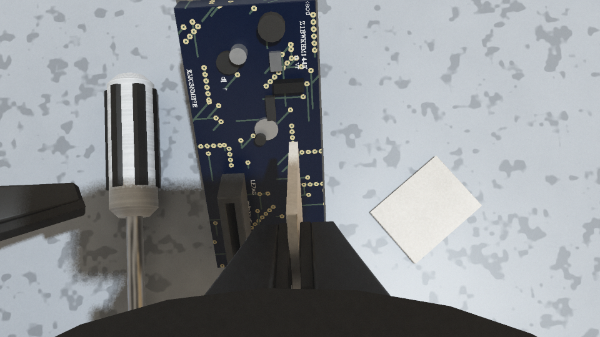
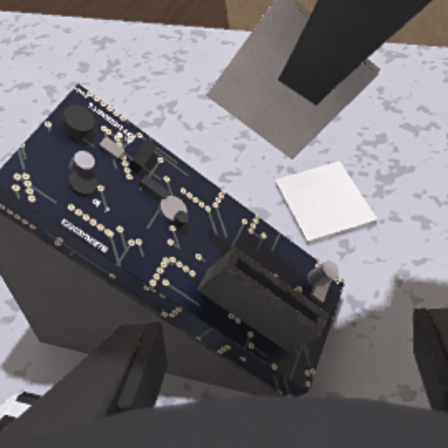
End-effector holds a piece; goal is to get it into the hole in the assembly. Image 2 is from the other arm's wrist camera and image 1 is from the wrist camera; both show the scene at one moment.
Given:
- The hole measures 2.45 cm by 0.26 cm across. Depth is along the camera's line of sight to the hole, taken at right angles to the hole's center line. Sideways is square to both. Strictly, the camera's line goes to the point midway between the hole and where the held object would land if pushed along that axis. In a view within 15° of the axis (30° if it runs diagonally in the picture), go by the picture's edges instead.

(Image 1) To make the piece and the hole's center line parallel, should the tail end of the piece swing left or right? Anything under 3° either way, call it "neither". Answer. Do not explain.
neither
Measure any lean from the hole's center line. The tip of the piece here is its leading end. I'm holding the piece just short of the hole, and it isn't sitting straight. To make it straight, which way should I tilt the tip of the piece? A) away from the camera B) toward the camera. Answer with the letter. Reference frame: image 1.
B
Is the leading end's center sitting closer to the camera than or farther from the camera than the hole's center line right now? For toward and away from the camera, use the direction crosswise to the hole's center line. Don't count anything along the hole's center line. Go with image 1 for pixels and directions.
Closer
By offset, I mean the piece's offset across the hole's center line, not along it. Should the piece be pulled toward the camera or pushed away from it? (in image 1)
pushed
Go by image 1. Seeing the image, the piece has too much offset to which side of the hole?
The right
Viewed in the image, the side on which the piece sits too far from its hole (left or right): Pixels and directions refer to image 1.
Right
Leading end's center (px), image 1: (296, 184)
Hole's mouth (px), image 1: (234, 237)
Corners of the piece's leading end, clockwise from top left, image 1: (289, 141), (297, 141), (303, 224), (295, 224)
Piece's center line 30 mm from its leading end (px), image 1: (295, 258)
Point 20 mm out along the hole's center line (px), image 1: (227, 282)
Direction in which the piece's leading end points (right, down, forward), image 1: [0.00, -0.47, 0.88]
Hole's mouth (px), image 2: (279, 291)
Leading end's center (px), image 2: (251, 126)
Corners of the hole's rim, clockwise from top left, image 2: (239, 258), (320, 315), (317, 323), (235, 266)
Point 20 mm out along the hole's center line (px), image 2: (329, 257)
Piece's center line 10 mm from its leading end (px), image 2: (273, 100)
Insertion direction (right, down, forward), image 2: [-0.56, 0.41, 0.72]
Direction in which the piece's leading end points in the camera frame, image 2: [-0.53, 0.42, 0.74]
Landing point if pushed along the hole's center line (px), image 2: (214, 164)
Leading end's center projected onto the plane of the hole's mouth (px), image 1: (295, 151)
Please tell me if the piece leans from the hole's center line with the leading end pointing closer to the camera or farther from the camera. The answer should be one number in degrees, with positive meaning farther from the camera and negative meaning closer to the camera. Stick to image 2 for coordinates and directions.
1
